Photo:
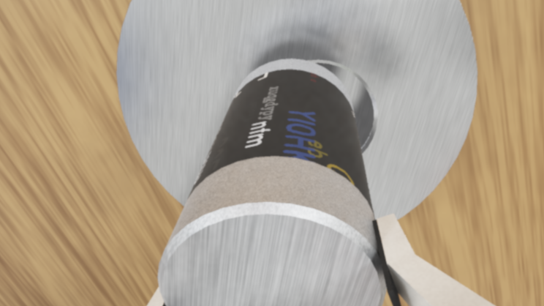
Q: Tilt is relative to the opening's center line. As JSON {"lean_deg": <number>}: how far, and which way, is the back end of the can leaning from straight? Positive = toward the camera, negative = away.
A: {"lean_deg": -5}
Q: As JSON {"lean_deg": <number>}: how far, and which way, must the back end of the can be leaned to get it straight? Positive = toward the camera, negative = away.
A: {"lean_deg": 5}
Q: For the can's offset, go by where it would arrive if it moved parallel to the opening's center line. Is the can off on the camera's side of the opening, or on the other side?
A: the camera's side
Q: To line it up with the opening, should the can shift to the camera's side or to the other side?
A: the other side
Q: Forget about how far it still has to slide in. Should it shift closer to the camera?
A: No
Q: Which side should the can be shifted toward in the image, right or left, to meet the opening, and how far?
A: Right, 13.8 mm
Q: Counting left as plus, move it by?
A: -13.8 mm
